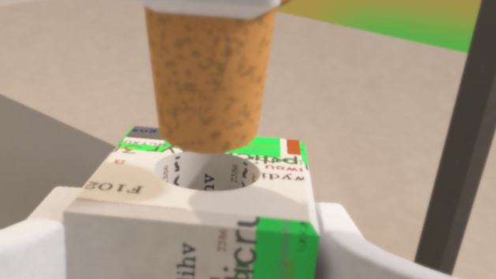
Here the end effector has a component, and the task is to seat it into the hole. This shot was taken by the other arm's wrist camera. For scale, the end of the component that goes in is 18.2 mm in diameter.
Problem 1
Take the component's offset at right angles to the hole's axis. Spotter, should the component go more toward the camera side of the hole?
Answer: No
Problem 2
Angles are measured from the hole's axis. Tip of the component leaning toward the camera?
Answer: No
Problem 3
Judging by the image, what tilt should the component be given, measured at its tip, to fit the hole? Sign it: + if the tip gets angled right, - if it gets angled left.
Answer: -2°
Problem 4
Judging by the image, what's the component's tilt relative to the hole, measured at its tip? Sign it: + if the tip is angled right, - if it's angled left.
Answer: 2°
